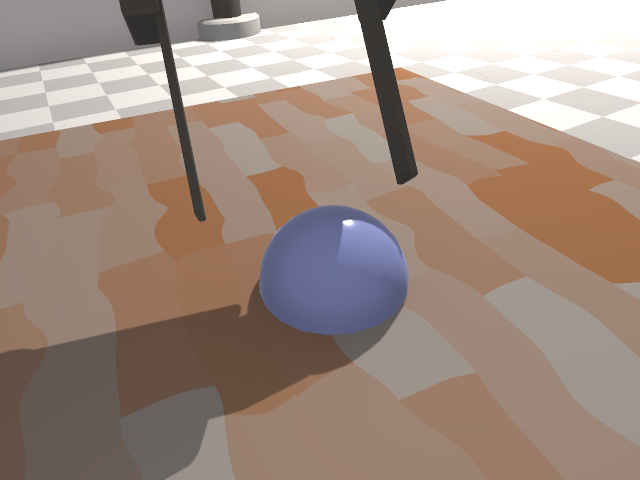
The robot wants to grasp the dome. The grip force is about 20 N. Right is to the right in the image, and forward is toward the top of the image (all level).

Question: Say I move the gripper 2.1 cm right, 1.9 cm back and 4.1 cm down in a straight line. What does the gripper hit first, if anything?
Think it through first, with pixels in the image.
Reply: Path of the gripper's tip: (309, 198) to (364, 305)
Height above the table: 3.0 cm to -1.1 cm
After 3.2 cm, a finger hits the table at (243, 290).
Answer: The table
